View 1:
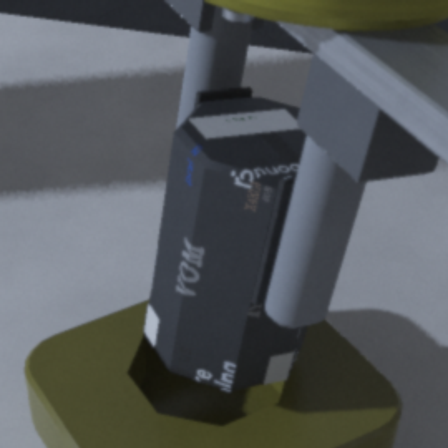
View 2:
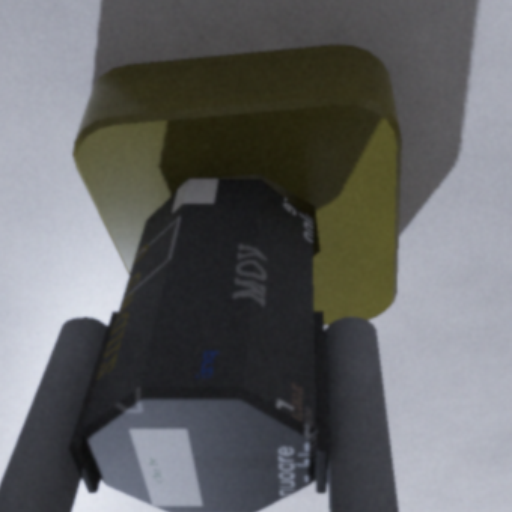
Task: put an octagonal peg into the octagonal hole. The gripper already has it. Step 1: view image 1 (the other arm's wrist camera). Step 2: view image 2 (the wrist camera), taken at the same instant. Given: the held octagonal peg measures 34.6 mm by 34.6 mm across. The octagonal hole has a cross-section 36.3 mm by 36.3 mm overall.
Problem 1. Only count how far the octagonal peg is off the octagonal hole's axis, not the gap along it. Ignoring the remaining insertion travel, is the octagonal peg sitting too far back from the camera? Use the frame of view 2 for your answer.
No.
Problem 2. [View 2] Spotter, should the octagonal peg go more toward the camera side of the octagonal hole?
No
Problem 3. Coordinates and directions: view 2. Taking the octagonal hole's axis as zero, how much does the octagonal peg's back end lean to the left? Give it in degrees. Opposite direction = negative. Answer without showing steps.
2
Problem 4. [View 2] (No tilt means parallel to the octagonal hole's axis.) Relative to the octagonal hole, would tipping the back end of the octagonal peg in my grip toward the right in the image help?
Yes
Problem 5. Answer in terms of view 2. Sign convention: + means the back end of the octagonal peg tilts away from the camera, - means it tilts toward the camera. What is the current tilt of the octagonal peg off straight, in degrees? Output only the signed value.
-9
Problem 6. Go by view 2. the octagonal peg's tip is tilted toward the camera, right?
no
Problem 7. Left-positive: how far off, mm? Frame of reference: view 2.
1.3 mm
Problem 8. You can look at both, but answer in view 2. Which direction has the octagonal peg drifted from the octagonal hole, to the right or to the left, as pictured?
It has drifted to the left.
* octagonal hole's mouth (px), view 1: (208, 365)
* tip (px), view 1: (223, 342)
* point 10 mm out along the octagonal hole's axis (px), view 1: (210, 334)
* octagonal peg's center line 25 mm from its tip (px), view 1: (242, 253)
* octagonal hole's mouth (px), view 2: (238, 236)
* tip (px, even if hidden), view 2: (232, 242)
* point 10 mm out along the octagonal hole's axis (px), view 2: (236, 270)
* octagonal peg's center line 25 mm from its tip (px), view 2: (220, 327)
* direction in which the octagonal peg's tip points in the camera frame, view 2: [0.00, -0.65, 0.76]
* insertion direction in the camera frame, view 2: [-0.02, -0.76, 0.65]
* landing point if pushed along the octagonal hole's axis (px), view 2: (233, 224)
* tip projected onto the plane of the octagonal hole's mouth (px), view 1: (222, 358)
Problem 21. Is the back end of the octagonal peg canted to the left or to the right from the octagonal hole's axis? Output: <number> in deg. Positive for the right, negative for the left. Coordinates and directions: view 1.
7
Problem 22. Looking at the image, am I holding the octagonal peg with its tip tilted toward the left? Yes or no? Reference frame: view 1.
Yes
